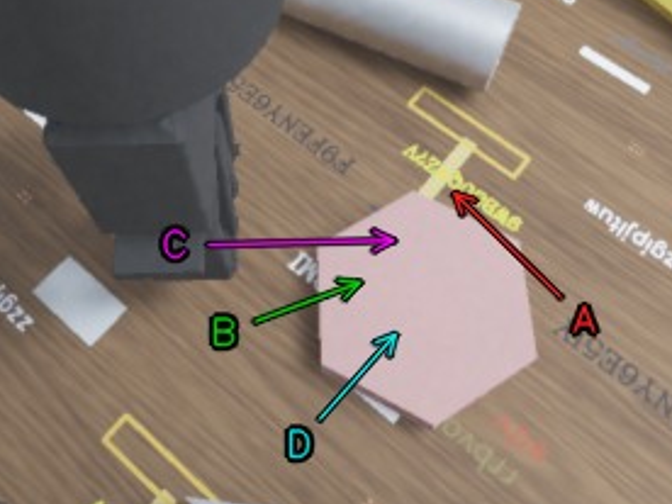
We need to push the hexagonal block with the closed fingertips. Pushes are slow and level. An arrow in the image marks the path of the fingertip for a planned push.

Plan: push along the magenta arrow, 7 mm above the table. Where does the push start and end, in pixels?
From (208, 244) to (393, 240)

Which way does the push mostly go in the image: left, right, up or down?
right

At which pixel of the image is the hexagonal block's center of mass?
(421, 305)

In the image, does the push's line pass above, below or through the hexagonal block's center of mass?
Above it

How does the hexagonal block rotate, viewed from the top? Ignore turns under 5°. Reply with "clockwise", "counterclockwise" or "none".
clockwise
